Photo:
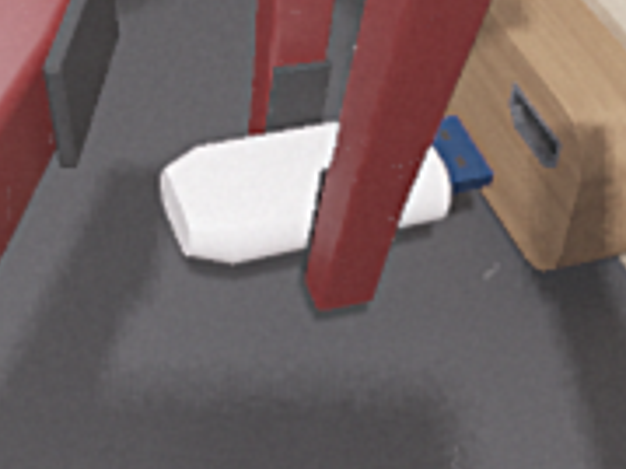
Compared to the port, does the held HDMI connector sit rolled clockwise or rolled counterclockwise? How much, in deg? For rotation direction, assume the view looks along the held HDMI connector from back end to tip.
clockwise, 4.7°

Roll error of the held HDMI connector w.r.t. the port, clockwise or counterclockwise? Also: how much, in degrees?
clockwise, 4.7°

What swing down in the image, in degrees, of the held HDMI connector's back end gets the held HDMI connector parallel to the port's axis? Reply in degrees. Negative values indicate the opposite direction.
-0.9

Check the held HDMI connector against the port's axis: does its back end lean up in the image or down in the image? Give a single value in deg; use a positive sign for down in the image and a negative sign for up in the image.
0.9
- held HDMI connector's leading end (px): (473, 153)
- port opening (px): (533, 129)
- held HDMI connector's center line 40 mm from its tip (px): (237, 200)
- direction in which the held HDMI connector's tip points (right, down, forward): [0.90, -0.14, 0.41]
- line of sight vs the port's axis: 62.3°
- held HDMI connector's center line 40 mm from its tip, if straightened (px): (236, 195)
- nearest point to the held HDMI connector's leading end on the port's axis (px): (473, 140)
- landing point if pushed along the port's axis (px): (533, 143)
